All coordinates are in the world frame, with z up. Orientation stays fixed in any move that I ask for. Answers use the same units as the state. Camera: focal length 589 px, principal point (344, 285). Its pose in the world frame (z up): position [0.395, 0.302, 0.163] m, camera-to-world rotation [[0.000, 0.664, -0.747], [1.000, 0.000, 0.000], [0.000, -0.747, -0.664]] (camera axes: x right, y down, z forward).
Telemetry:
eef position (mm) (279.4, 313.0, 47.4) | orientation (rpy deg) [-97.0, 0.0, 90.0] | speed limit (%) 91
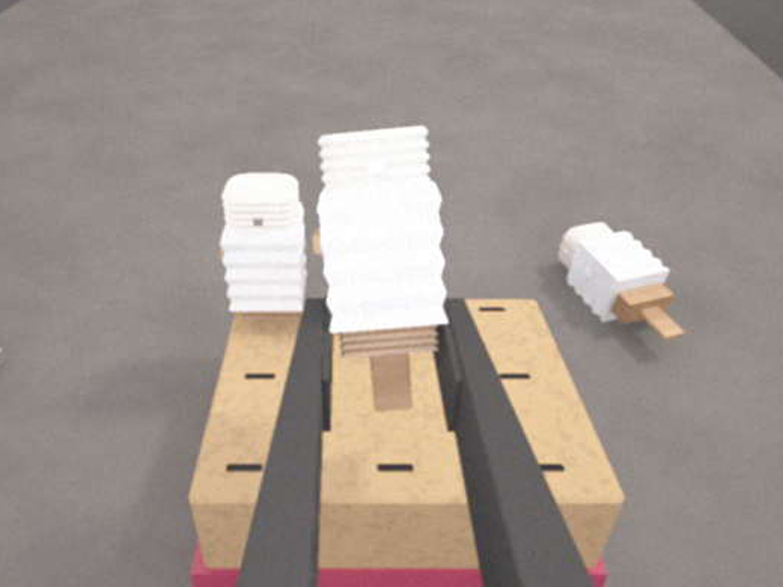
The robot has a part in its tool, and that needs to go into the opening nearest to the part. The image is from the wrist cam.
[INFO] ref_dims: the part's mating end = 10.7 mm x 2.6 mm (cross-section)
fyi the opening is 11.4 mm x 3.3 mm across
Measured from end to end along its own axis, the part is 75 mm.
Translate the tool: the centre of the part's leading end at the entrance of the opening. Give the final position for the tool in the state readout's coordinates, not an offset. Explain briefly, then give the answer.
Now at (279.4, 313.0, 47.4)
Move by (1.7, 2.0, -27.5)
x: 279.4 + 1.7 = 281.1
y: 313.0 + 2.0 = 315.0
z: 47.4 - 27.5 = 19.9
=> (281.1, 315.0, 19.9)
